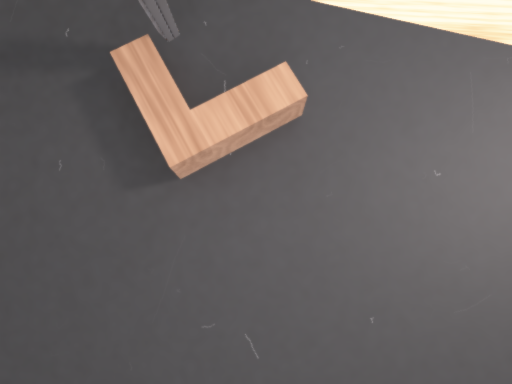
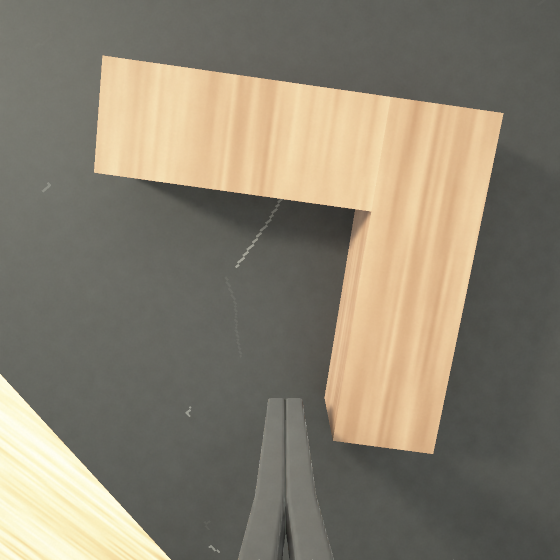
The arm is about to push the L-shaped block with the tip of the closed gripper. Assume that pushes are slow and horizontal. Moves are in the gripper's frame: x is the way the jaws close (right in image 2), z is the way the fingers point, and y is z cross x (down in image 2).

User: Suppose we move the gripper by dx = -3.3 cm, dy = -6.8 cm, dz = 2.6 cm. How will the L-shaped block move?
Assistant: It slides, and turns clockwise by about 15° (seen from above).

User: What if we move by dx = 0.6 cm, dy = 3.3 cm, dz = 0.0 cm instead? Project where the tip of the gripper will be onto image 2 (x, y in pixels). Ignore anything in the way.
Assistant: (306, 500)
